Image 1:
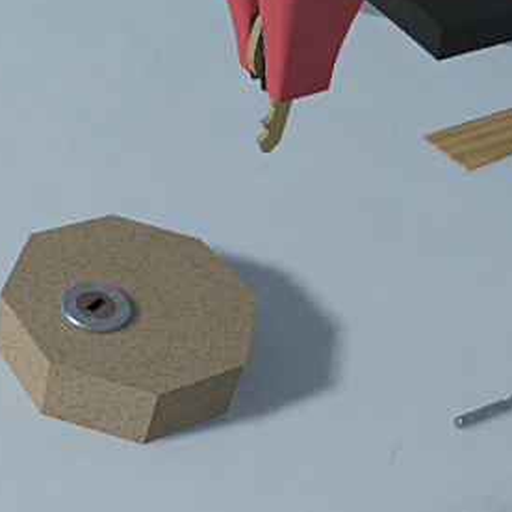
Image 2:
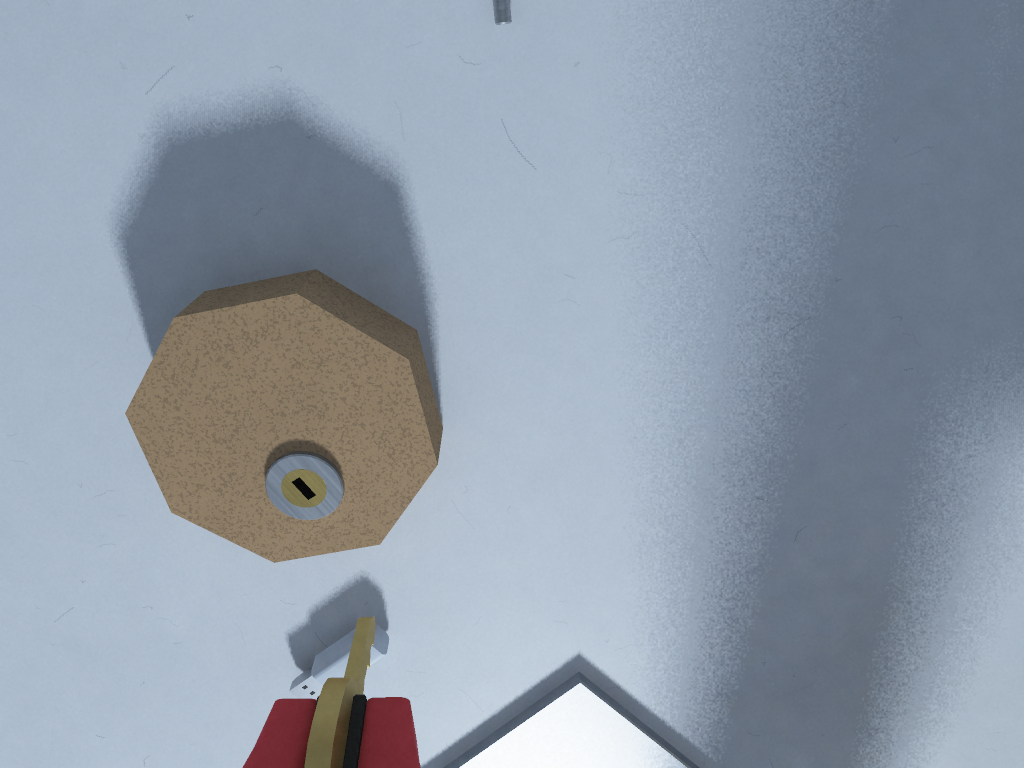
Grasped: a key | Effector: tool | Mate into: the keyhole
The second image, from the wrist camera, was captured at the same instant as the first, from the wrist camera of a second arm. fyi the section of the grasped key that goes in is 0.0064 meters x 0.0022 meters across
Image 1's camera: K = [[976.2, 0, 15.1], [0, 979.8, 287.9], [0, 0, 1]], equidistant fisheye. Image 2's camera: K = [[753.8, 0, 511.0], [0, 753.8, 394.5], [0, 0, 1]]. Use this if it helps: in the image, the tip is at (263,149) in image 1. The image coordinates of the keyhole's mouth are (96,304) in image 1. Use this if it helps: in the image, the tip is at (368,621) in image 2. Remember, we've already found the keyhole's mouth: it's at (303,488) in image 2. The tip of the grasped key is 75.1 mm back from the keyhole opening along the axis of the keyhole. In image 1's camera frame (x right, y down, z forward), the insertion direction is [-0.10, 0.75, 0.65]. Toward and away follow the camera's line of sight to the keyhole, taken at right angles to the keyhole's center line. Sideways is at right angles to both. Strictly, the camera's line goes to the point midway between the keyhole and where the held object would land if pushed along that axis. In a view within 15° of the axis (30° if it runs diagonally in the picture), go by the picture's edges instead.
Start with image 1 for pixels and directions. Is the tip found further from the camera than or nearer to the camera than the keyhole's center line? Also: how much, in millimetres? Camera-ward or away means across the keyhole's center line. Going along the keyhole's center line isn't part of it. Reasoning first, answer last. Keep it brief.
Image 1: tip at (263,149), keyhole at (96,304)
Image 2: tip at (368,621), keyhole at (303,488)
Let g be the gap along the axis, d the offset away from image 1's camera, and s the offset to the right in image 1
s ≈ 33.6 mm
In image 1 it looks 44.7 mm out along the axis: 0.75 g + 0.65 d - 0.05 s = 44.7
In image 2 it looks 19.1 mm across the axis (right is positive): -0.99 d + 0.1 s = 19.1
Solving: g = 75.6 mm, d = -15.9 mm
So: Nearer, 15.9 mm

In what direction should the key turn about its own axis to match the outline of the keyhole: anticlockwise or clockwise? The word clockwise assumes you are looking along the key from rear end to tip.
Anticlockwise
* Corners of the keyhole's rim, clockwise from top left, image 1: (85,308), (99,297), (106,301), (92,312)
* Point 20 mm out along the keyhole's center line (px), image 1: (106,253)
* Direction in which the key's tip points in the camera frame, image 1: [-0.11, 0.75, 0.66]
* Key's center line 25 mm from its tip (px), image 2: (342,742)
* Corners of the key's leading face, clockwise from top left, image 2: (361,616), (374,616), (375,625), (362,625)
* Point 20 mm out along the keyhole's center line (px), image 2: (285,531)
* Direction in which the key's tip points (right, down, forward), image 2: [-0.02, -0.42, 0.91]
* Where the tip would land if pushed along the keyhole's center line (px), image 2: (413,422)
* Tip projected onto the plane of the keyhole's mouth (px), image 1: (196,368)
